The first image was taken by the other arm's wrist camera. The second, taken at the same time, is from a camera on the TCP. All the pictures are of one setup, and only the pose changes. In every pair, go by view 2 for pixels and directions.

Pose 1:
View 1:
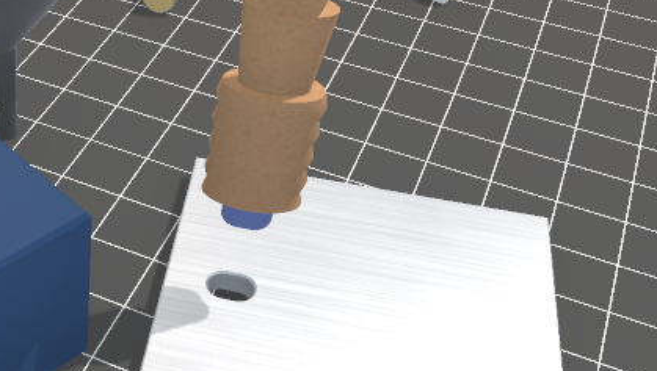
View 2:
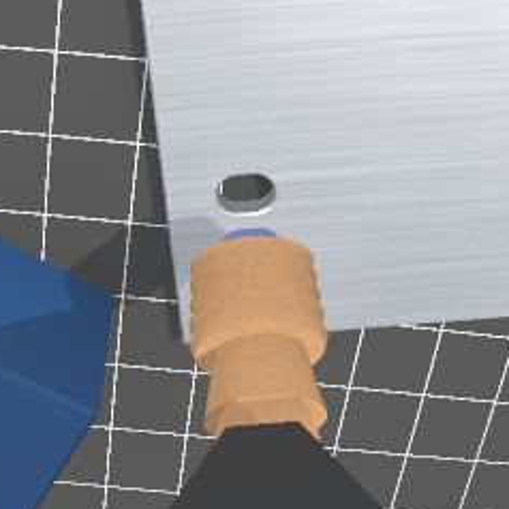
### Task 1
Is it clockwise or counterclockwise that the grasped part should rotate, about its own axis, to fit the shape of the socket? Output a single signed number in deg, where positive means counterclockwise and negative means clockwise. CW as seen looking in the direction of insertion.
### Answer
0.0

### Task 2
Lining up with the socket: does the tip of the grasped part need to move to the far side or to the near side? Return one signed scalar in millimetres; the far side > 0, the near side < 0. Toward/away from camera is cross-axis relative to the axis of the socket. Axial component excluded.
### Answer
0.0
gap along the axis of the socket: 20.5 mm

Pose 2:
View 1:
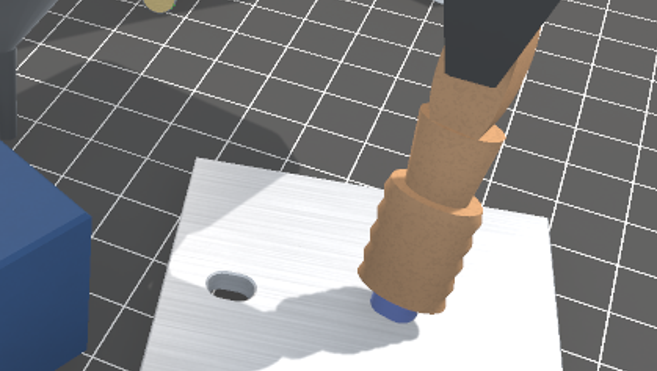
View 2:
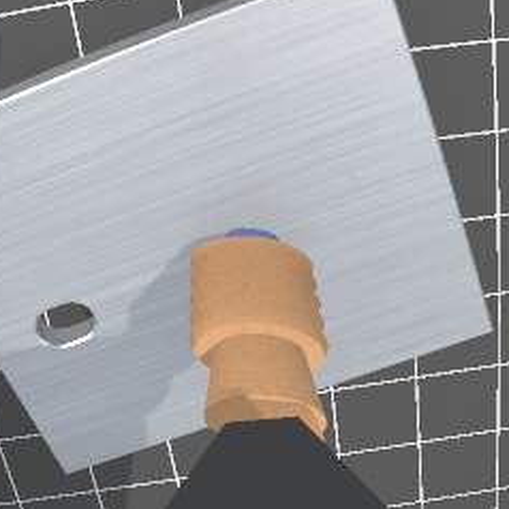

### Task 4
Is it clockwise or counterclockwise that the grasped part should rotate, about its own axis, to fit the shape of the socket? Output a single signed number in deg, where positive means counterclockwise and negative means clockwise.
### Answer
27.5

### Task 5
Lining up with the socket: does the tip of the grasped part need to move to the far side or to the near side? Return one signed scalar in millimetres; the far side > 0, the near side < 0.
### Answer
14.9

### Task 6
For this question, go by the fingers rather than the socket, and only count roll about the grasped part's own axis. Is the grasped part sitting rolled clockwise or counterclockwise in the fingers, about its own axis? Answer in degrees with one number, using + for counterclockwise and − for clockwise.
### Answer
-11.6
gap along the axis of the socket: 0.4 mm
